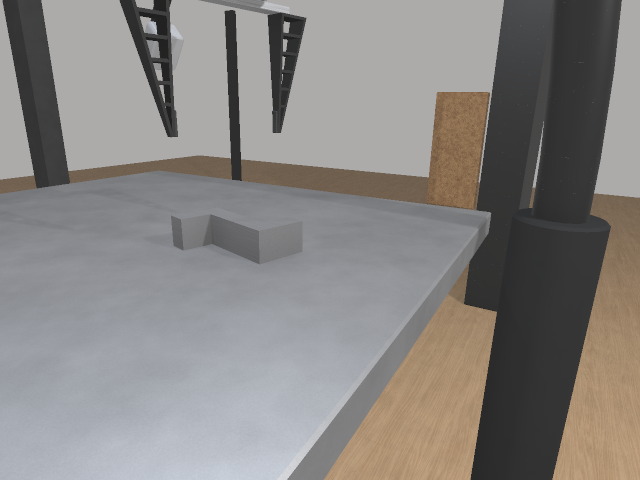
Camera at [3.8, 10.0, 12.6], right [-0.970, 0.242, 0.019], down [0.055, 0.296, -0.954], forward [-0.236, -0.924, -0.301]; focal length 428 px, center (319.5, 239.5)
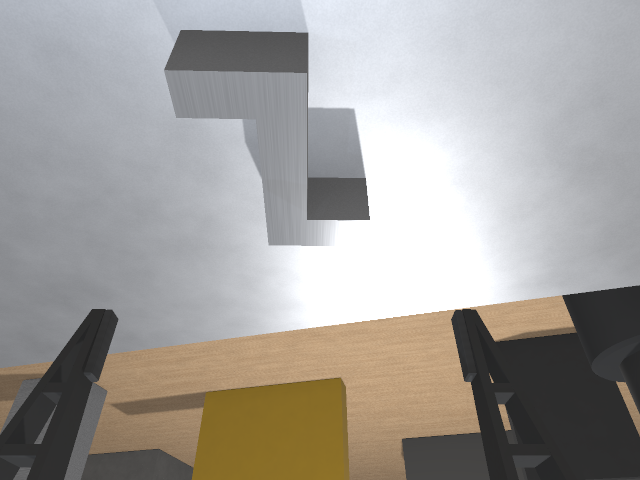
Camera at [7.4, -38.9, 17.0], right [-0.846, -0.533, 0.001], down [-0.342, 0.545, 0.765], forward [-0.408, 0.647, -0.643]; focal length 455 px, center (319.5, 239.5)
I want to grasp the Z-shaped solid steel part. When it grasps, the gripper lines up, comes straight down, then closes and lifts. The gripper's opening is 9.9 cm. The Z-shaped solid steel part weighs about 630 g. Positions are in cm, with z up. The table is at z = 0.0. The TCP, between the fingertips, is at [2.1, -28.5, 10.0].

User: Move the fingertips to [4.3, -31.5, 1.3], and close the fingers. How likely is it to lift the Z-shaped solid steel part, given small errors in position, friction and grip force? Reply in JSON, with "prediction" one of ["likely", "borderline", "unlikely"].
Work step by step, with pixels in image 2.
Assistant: Open fingertips: [143, 48] and [421, 48]
Their height above the table: 1.3 cm
Way in: clear.
The fingers overlap it by 1.5 cm from their tips.
They meet a corner or a slope.
That's too steep for friction to hold.
Answer: {"prediction": "unlikely"}

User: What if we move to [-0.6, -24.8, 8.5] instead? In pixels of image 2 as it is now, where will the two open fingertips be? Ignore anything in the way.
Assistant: [175, 341] and [427, 341]

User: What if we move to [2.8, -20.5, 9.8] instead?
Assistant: [50, 391] and [295, 391]
